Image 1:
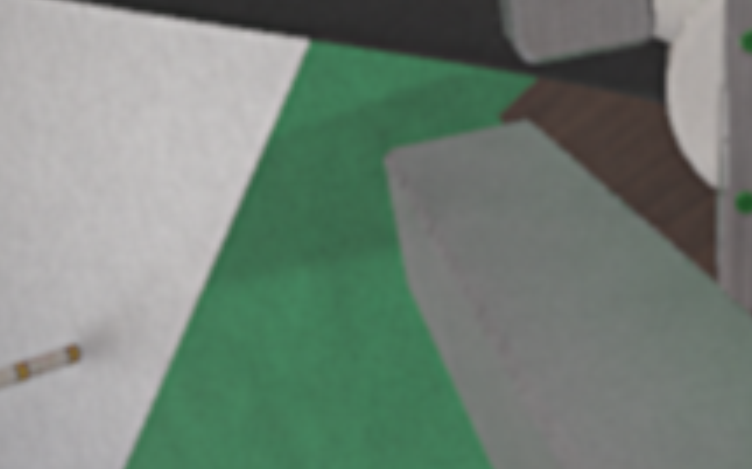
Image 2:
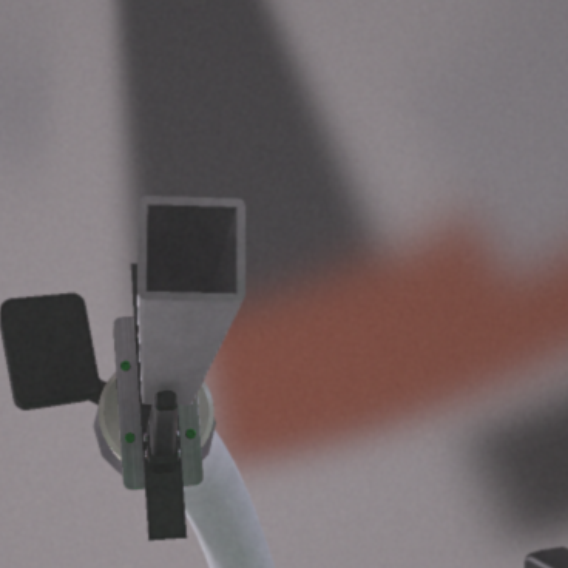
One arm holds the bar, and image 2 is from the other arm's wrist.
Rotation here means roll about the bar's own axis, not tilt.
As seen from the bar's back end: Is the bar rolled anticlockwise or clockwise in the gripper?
Anticlockwise

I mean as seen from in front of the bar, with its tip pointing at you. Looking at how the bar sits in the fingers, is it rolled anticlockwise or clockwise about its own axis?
Clockwise

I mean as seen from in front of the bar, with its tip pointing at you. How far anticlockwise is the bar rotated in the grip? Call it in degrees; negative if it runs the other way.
-5
